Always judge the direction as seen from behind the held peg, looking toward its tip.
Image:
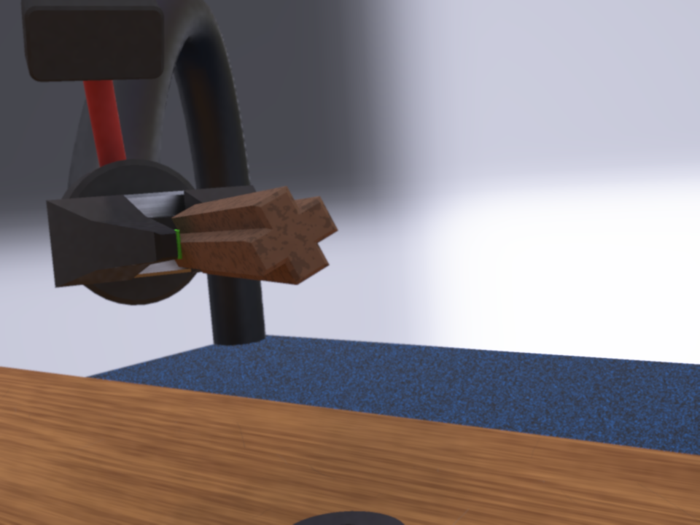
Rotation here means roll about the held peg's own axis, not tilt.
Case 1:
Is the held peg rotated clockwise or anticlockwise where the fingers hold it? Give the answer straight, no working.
Clockwise
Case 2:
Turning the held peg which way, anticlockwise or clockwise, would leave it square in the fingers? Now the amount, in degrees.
Anticlockwise, 24°
